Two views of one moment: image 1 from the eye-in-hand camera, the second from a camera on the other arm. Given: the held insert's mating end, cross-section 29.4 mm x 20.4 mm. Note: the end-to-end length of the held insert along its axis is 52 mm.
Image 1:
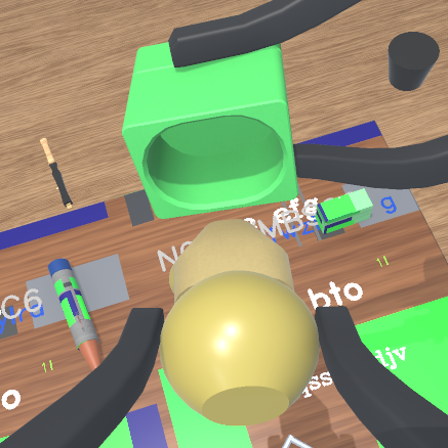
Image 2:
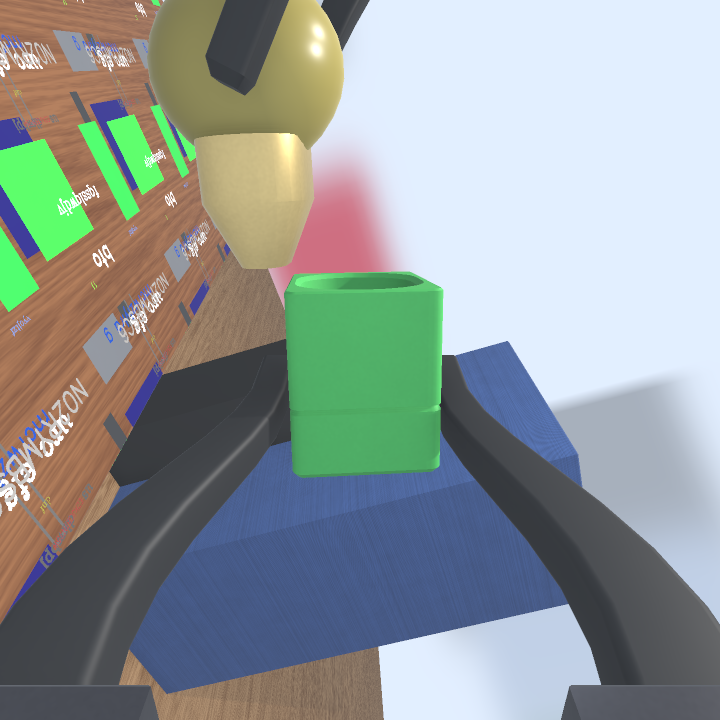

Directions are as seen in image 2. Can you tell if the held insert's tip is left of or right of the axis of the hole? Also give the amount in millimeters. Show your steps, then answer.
Tip at (267, 264), hole at (357, 280)
Gap along the axis ≈ 3.7 mm
Pushed straight in, it lands at (268, 281)
Its miss has a component of 89.4 px left
Scale that way ≈ 4.7 px/mm
Offset = 89.4 / 4.7 = 19.0 mm
Answer: Left, 19.0 mm
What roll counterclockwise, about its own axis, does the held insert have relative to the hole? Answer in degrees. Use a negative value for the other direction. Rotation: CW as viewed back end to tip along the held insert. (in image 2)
-8
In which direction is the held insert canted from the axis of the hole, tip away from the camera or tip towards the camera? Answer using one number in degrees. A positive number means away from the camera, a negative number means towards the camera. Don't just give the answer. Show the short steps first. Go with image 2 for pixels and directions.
Tip at (267, 264)
30 mm back along its center line: (252, 109)
If it were straight, that would be at (259, 110)
The difference has a component of 2.3 px towards the camera
At about 1.16 px/mm, that's 2.3 / 1.16 = 2.0 mm
Its back end leans asin(2.0 / 30) = 4° that way, so its tip points away from the camera
Answer: +4
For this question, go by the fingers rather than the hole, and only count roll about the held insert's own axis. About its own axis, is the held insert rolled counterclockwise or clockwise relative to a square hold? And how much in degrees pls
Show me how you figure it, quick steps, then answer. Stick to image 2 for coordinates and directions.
Across its tip, its midline runs from (245, 265) to (289, 263)
Square in the fingers, that would run from (245, 264) to (289, 263)
So it's rolled about 2° counterclockwise
Answer: Counterclockwise, 2°
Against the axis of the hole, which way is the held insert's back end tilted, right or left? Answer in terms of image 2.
Left
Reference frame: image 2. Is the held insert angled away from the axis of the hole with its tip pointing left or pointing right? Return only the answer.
Right
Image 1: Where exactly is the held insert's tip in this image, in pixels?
(228, 232)
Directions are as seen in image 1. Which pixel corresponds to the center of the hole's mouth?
(215, 166)
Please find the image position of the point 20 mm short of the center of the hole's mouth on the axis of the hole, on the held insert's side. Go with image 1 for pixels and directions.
(213, 223)
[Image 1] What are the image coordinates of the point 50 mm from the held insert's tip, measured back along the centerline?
(244, 400)
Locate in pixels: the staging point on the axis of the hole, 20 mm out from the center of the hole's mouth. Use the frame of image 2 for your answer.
(356, 181)
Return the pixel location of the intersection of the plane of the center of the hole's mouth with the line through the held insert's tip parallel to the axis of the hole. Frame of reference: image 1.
(228, 222)
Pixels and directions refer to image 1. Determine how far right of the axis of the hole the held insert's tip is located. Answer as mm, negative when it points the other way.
+3.4
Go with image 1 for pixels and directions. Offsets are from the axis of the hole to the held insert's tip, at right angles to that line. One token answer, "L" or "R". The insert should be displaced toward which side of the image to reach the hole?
L
